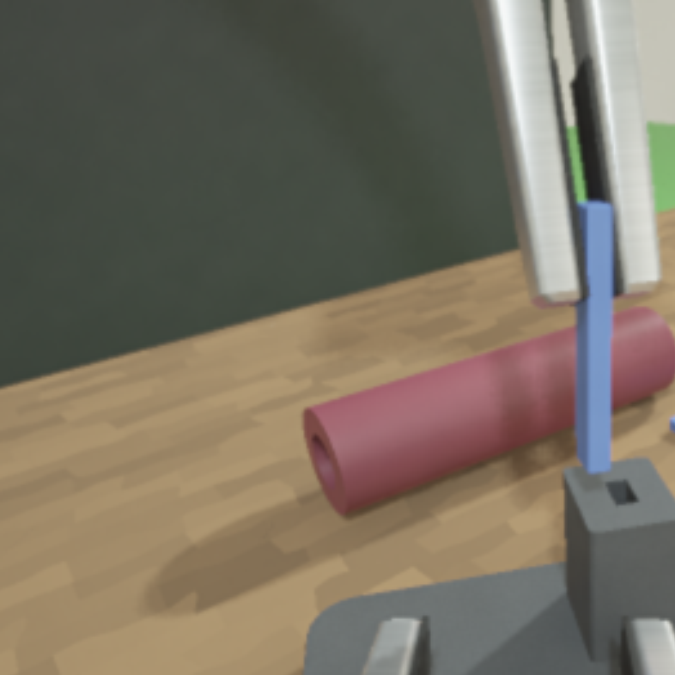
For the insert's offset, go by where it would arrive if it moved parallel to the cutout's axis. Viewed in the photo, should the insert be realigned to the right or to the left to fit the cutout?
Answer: Right
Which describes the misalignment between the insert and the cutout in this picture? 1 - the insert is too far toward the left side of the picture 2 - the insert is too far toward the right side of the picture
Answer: 1
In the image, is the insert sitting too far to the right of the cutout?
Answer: No
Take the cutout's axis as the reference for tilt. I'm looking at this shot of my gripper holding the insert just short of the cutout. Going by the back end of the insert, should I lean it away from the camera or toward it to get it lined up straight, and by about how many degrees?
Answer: Toward the camera, 8°
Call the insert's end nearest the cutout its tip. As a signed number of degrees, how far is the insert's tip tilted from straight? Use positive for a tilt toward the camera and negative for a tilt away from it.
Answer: +8°
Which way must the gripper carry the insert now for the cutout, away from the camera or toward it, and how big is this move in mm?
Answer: Away from the camera, 1.4 mm.
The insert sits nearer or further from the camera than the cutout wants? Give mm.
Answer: Nearer, 1.4 mm.
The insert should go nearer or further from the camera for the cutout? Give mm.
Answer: Further, 1.4 mm.
